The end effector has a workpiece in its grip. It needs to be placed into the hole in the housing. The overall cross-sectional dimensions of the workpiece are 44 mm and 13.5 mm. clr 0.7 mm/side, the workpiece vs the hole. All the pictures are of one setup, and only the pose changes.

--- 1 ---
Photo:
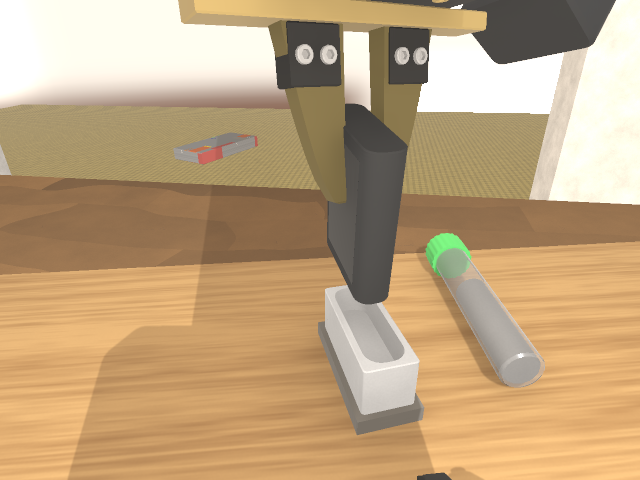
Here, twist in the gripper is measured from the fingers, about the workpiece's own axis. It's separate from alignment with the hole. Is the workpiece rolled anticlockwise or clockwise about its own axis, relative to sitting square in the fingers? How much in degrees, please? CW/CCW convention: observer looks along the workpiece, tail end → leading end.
clockwise, 15°
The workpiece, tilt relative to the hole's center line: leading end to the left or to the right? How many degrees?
left, 1°
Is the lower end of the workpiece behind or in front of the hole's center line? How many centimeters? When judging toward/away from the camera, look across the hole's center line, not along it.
behind, 1.52 cm
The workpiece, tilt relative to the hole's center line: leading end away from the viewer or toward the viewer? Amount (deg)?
away, 9°
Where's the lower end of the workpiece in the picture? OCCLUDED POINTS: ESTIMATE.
[355, 266]
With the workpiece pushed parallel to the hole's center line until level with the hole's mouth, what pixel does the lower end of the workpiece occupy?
[354, 296]

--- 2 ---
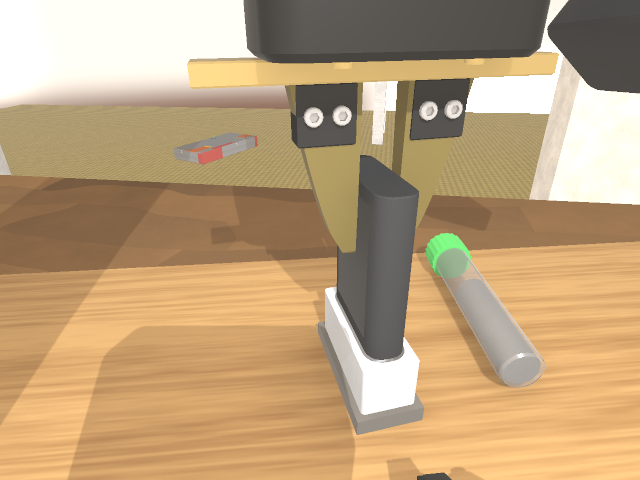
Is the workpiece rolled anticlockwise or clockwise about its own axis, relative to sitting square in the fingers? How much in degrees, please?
0°
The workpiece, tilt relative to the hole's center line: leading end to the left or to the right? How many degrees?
0°
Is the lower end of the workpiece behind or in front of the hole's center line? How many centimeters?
0.00 cm
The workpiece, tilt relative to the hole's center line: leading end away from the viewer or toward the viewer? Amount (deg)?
0°
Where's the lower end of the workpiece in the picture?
[366, 319]
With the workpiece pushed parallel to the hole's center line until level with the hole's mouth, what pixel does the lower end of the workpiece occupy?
[366, 320]

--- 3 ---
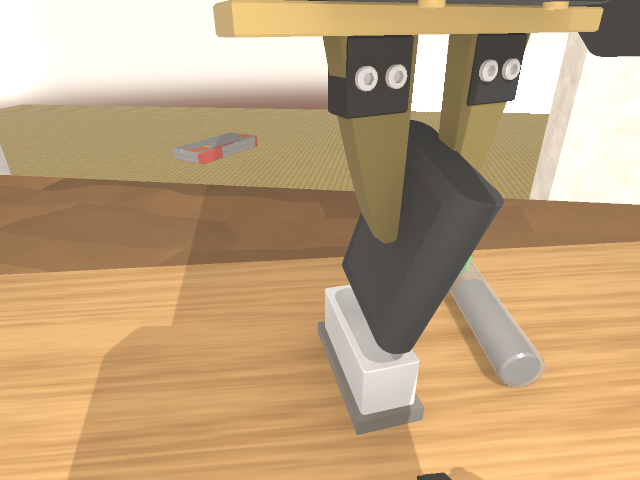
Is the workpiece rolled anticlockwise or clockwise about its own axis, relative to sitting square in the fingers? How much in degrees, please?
clockwise, 10°
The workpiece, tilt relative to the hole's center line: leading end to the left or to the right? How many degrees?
left, 16°
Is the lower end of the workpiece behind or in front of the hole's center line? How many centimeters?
in front, 0.63 cm
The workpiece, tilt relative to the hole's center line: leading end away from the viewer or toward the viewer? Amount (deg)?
away, 10°
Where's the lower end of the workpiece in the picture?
[374, 301]
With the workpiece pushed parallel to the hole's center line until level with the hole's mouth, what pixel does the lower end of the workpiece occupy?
[372, 331]

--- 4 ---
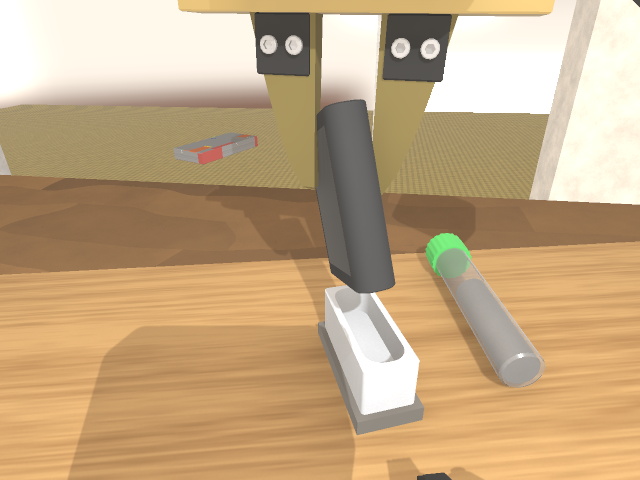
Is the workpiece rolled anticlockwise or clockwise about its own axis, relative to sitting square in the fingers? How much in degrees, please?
anticlockwise, 26°
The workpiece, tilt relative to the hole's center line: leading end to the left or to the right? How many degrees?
right, 12°
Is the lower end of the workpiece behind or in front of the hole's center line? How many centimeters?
behind, 0.01 cm
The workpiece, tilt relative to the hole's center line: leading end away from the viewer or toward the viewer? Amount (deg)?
toward, 18°
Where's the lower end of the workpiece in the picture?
[359, 278]
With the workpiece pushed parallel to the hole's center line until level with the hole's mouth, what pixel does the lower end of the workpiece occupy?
[358, 319]
